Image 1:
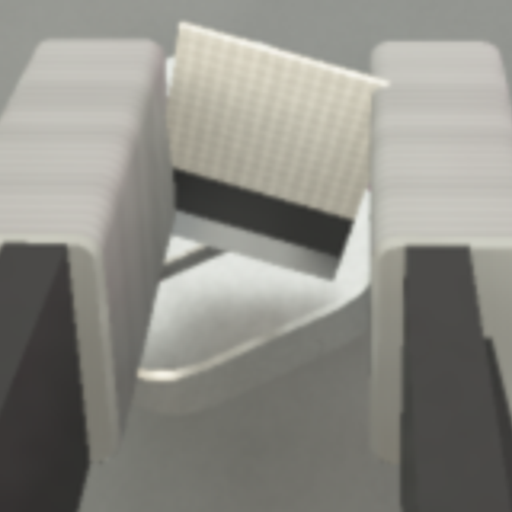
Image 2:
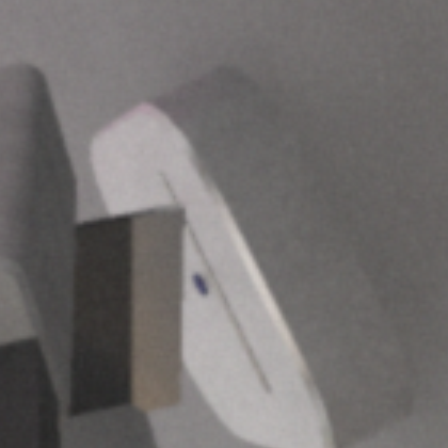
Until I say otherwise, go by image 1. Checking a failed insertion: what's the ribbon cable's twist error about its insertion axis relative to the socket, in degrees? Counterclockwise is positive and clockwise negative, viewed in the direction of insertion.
-36°

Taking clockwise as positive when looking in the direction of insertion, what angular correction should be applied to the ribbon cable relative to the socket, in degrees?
-36°

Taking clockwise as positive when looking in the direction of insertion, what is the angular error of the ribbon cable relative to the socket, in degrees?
36°

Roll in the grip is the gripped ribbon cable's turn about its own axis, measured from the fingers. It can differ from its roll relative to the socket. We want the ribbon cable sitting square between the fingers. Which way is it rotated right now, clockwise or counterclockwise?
Right now it's rotated clockwise, by 11°.

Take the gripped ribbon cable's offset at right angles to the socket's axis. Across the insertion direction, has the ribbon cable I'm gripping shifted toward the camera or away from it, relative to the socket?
It has shifted toward the camera.

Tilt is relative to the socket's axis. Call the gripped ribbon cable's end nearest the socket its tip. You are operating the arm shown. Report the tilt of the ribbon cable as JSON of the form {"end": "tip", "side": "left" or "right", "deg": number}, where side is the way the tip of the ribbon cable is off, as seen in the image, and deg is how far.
{"end": "tip", "side": "left", "deg": 16}

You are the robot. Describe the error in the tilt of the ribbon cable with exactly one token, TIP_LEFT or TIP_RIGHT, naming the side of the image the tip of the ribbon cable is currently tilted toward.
TIP_LEFT

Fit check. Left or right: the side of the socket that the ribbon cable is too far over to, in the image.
Right

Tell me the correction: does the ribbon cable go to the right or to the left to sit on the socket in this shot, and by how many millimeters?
To the left, 0.7 millimeters

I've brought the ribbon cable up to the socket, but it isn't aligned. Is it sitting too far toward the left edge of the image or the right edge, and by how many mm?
The right edge, 0.7 mm
